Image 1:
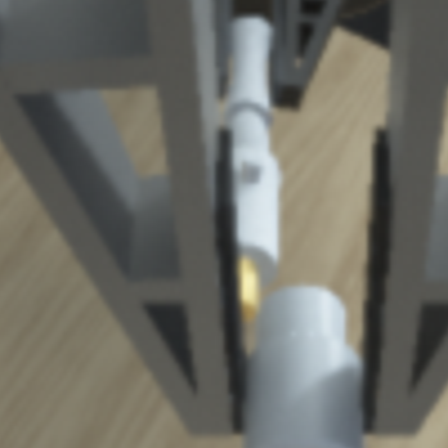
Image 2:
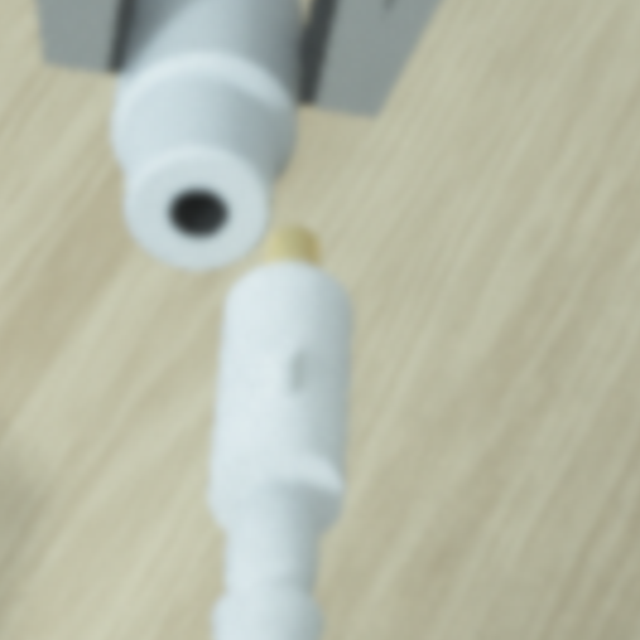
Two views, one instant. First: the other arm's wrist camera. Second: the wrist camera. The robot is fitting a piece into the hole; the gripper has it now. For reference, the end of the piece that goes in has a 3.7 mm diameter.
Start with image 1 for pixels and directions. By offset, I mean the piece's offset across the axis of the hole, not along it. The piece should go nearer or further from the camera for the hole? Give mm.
Nearer, 1 mm.

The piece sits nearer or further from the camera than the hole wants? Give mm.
Further, 1 mm.

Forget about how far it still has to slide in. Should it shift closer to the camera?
Yes

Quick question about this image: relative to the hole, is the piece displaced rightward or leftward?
It's displaced leftward.
